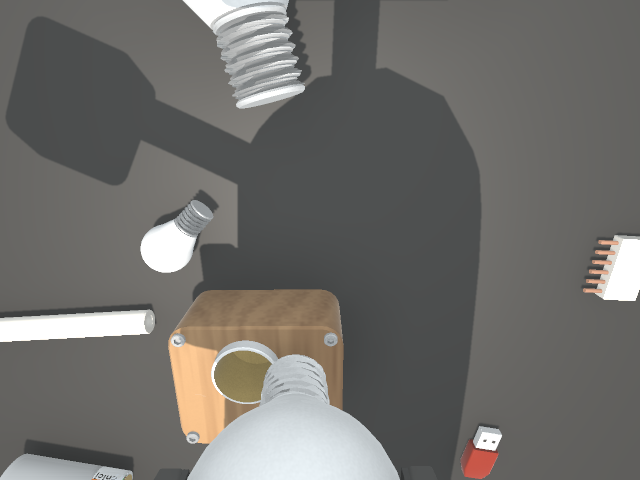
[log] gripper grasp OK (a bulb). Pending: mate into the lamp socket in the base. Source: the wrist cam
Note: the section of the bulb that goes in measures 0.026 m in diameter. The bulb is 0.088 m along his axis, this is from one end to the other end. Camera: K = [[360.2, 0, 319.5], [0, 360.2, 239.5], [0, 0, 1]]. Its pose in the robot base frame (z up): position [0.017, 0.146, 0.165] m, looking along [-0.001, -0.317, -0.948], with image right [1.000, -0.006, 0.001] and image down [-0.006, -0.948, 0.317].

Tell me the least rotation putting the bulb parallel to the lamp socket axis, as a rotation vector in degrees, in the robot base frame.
[6, -4, 0]
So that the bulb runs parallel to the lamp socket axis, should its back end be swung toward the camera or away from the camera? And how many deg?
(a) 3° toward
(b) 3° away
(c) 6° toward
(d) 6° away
d
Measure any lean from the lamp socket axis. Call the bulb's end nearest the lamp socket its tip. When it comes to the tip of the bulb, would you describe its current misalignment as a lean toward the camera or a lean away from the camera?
Away
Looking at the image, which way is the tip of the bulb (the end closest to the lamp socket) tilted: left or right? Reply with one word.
left
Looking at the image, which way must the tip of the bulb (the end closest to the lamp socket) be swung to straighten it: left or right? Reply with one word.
right
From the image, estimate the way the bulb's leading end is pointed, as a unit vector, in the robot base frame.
[-0.06, -0.10, -0.99]
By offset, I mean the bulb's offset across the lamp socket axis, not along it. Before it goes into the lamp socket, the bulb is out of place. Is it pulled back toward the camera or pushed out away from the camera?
Pulled back
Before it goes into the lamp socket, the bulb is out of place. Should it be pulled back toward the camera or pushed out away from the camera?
Pushed out
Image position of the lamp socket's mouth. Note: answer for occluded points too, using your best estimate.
(245, 377)
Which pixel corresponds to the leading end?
(295, 381)
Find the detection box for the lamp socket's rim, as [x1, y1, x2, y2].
[213, 350, 276, 402]
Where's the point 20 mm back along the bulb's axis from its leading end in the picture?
(294, 414)
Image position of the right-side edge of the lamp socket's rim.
(276, 382)
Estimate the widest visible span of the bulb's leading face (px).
57
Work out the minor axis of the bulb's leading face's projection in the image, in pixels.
50
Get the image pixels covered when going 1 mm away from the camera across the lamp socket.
2.0
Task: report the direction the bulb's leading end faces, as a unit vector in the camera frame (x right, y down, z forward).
[-0.06, -0.22, 0.97]
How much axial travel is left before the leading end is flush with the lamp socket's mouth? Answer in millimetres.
3.5 mm
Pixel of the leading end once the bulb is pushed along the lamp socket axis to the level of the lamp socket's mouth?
(295, 375)
